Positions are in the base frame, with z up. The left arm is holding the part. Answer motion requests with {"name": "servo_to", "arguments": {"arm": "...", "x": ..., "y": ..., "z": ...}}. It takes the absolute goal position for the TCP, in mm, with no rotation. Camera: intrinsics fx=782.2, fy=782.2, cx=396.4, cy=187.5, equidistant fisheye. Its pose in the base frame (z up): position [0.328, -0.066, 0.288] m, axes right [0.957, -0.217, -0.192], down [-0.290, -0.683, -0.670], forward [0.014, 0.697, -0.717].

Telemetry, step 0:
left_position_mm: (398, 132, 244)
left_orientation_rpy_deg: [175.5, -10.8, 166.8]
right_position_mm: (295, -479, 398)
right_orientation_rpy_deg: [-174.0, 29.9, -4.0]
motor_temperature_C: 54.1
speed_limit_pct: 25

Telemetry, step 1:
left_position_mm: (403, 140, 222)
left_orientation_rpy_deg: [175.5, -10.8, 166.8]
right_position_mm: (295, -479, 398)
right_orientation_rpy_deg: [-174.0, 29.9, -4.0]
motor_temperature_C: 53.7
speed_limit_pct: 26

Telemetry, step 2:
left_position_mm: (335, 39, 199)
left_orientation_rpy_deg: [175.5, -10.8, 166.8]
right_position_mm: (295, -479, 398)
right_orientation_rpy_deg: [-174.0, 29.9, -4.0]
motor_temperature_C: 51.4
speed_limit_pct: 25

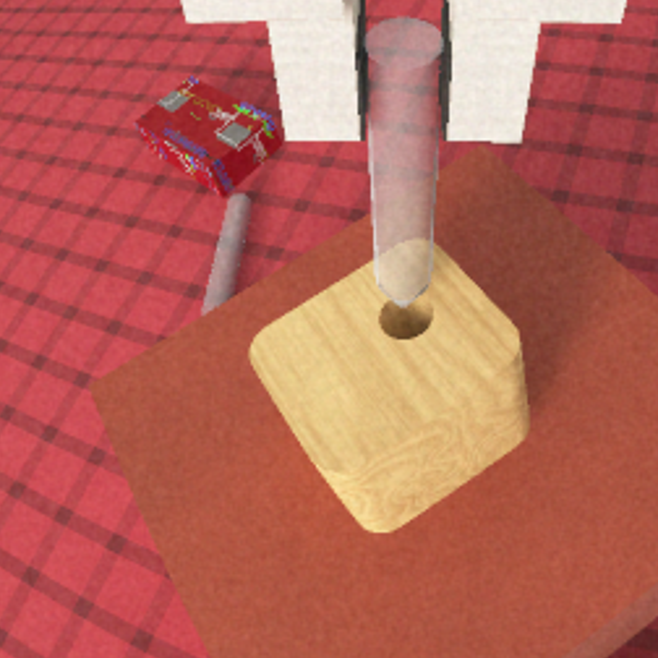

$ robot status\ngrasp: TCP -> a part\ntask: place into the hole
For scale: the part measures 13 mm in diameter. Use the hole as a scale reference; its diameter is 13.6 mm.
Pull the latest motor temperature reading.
51.4 C

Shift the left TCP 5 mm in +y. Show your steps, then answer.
Now at (335, 39, 199)
Move by (0, 5, 0)
x: 335 + 0 = 335
y: 39 + 5 = 44
z: 199 + 0 = 199
Final answer: {"name": "servo_to", "arguments": {"arm": "left", "x": 335, "y": 44, "z": 199}}

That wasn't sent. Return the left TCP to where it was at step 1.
{"name": "servo_to", "arguments": {"arm": "left", "x": 403, "y": 140, "z": 222}}
